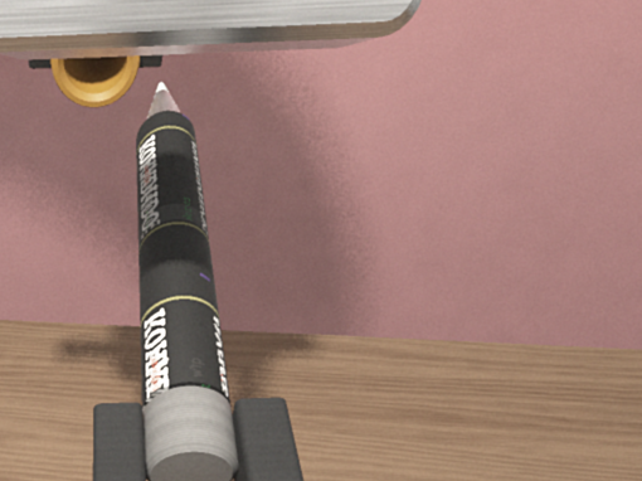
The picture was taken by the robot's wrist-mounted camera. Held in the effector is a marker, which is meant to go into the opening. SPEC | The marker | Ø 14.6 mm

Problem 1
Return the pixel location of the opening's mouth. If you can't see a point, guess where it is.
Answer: (95, 62)

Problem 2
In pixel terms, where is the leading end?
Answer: (161, 85)

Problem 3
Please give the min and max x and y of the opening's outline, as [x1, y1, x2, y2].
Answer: [63, 26, 127, 96]

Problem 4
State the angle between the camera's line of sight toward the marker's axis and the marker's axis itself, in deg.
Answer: 24 degrees

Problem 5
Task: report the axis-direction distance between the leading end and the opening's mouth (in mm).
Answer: 0.9 mm

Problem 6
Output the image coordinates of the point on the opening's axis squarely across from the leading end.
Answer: (95, 64)

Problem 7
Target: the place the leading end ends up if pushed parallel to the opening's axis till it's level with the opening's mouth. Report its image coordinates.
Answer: (161, 83)

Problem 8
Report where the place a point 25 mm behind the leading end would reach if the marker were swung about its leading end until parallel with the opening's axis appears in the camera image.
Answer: (166, 131)

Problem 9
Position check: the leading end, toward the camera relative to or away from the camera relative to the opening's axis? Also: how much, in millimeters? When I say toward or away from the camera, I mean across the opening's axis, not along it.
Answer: away, 7.8 mm

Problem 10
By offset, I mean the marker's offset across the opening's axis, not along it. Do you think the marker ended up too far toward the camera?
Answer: No

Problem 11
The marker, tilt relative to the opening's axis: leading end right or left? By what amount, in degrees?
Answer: right, 1 degree
